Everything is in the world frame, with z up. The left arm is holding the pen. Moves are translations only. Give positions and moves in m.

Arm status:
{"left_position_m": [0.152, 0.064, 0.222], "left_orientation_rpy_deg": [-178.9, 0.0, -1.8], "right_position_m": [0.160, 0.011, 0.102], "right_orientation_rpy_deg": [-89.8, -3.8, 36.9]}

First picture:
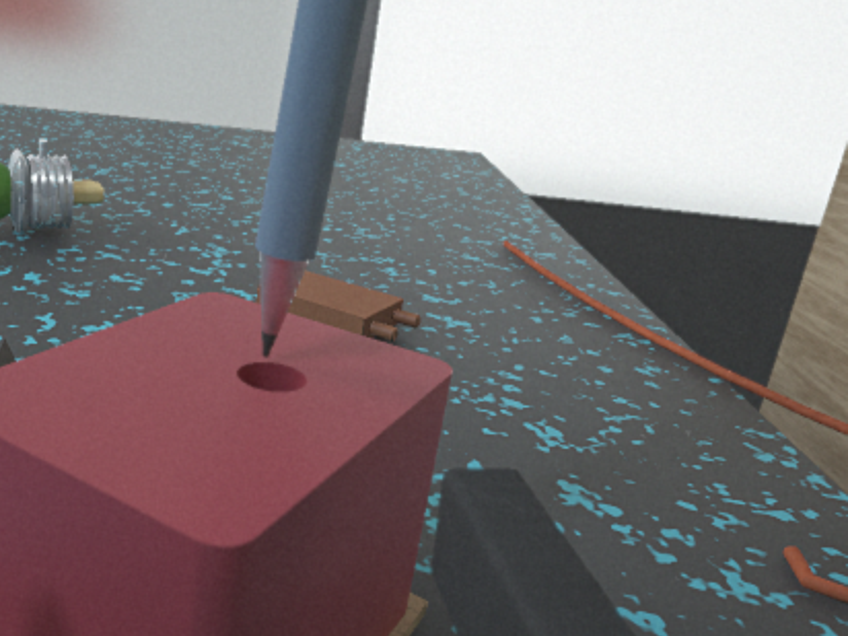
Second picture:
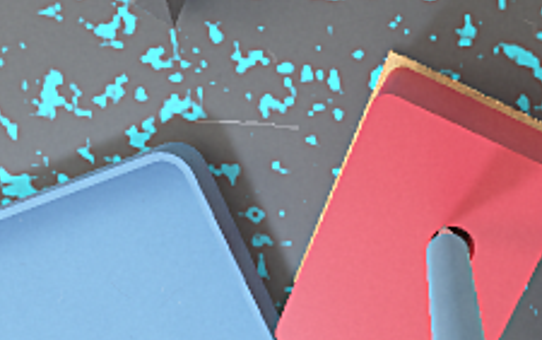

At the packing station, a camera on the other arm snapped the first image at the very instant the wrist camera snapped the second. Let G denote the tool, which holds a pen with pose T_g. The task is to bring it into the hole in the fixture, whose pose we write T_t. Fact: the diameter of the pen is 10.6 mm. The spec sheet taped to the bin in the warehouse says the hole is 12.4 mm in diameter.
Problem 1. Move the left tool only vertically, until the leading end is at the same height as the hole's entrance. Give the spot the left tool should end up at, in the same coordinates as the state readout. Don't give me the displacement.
[0.152, 0.064, 0.221]
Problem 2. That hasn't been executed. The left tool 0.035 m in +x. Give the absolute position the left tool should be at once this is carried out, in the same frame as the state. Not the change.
[0.187, 0.064, 0.222]
